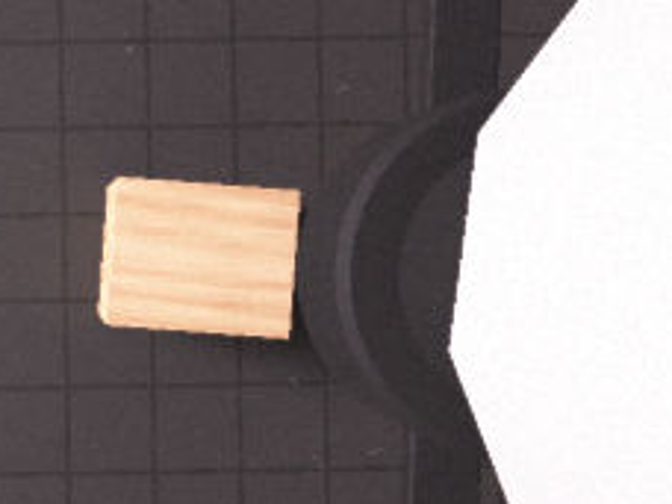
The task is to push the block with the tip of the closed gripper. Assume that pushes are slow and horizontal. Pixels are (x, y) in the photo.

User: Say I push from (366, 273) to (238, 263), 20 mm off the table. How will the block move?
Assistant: It slides along with almost no turn.

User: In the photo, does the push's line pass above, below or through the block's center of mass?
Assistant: Through it
